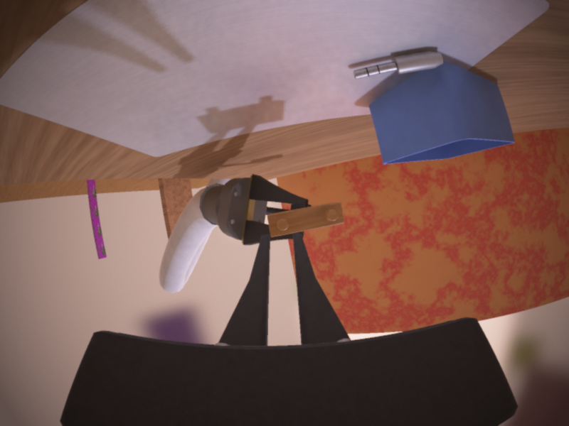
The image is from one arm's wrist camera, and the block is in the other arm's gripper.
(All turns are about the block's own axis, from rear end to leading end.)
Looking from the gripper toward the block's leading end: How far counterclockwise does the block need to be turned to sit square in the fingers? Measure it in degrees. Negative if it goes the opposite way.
+19

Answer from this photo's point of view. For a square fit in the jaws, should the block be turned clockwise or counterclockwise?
Clockwise

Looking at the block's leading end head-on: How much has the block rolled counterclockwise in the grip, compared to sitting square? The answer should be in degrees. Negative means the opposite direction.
+19

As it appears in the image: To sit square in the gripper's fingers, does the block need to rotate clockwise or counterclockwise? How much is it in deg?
Clockwise, 19 degrees
